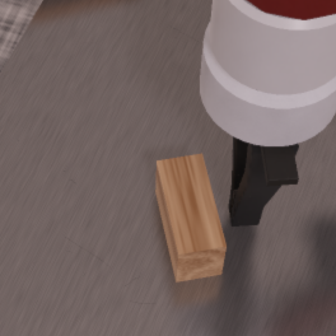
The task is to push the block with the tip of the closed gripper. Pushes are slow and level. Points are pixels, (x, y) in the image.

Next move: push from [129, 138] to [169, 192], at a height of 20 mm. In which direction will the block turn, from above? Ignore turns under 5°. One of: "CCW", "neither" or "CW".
neither
